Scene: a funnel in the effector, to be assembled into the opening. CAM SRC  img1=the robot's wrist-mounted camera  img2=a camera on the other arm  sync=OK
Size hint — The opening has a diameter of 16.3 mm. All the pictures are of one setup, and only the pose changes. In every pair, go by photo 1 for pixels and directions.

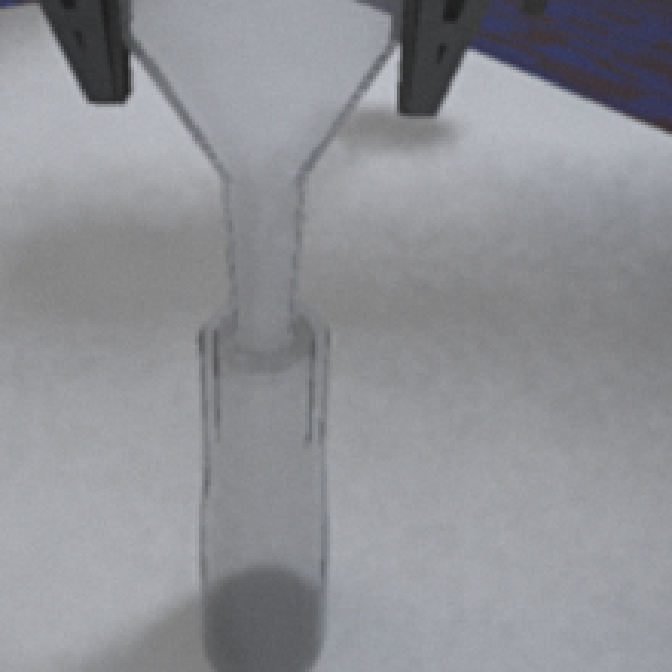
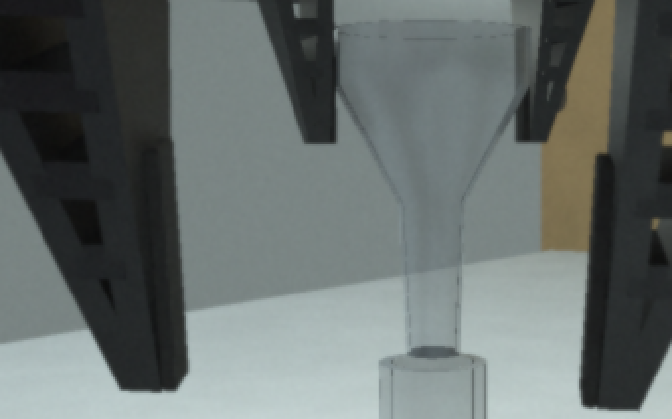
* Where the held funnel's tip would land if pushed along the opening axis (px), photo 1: [264, 336]
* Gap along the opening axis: 1.5 mm

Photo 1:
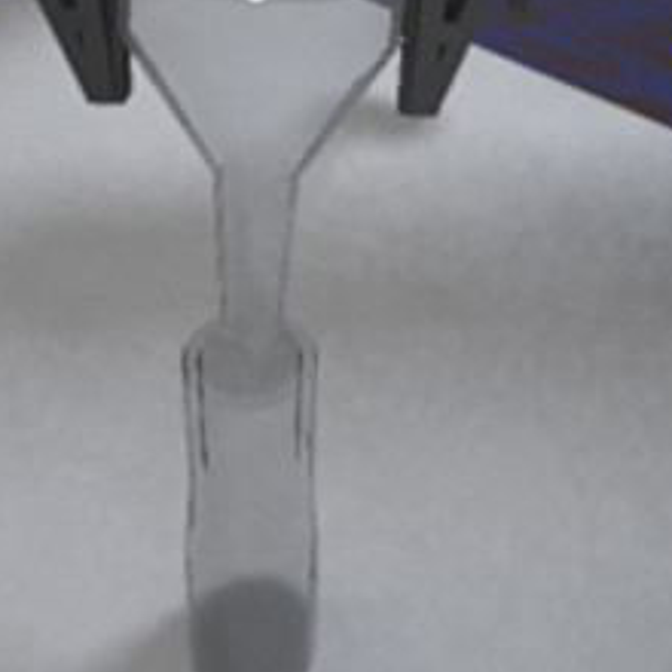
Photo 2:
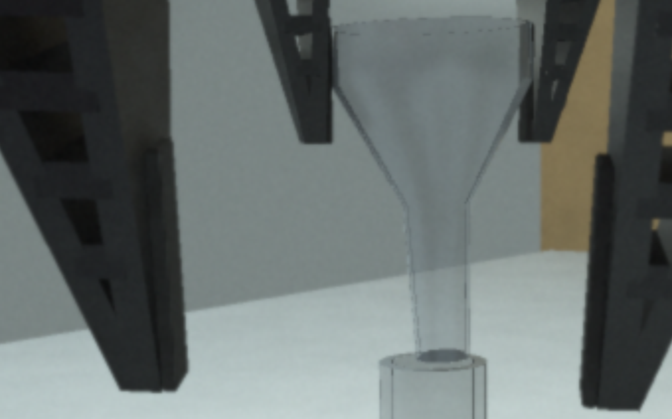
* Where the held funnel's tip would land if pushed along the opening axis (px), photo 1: [251, 331]
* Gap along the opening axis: 1.6 mm

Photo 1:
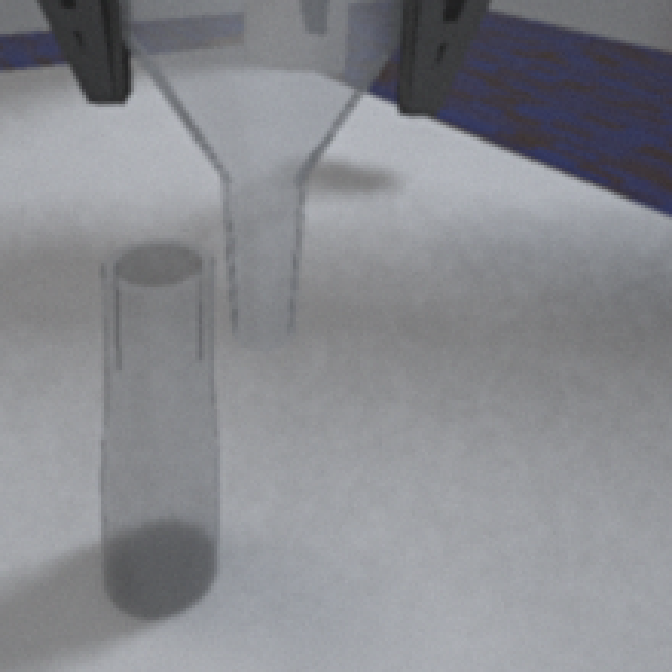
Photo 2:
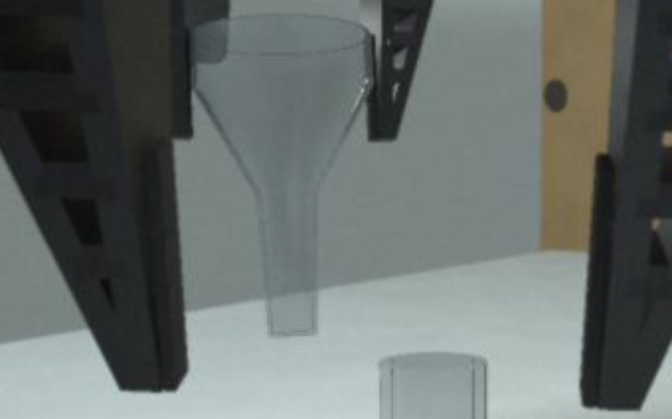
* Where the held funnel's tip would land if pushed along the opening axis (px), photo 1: [263, 344]
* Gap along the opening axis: 2.9 mm

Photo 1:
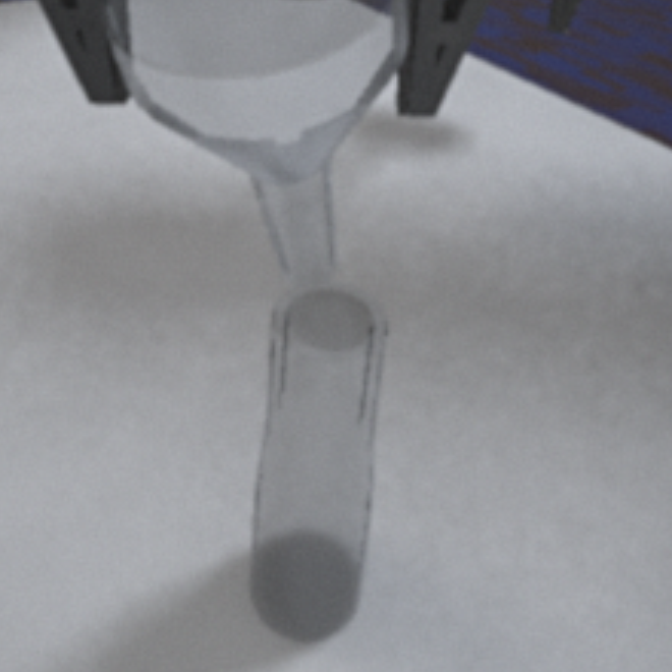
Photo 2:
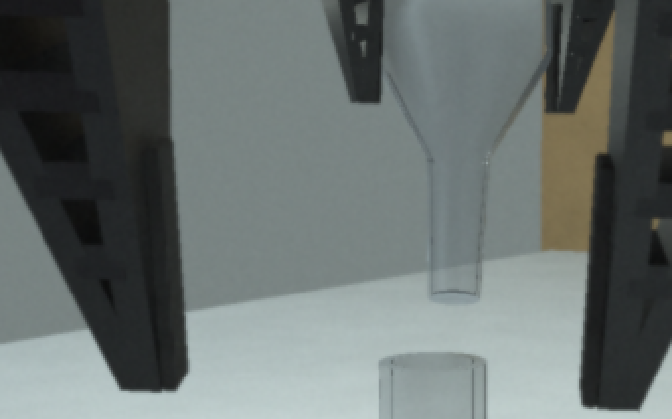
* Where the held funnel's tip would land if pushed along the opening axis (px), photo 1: [304, 317]
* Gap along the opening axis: 12.0 mm

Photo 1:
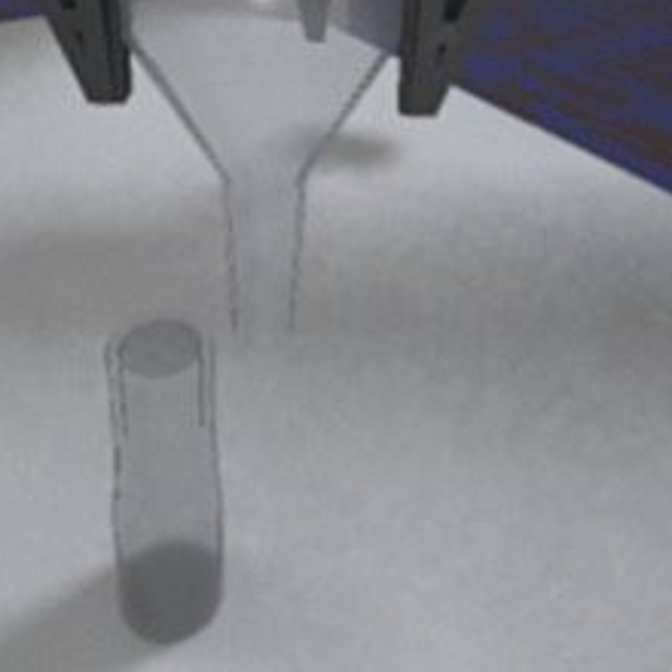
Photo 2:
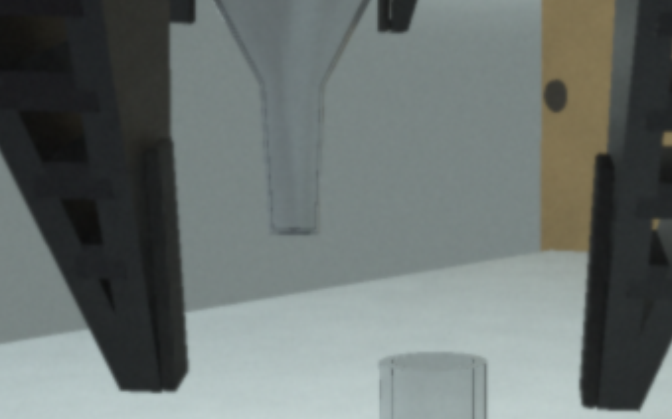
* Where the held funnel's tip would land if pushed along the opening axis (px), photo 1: [262, 440]
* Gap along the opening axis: 24.3 mm
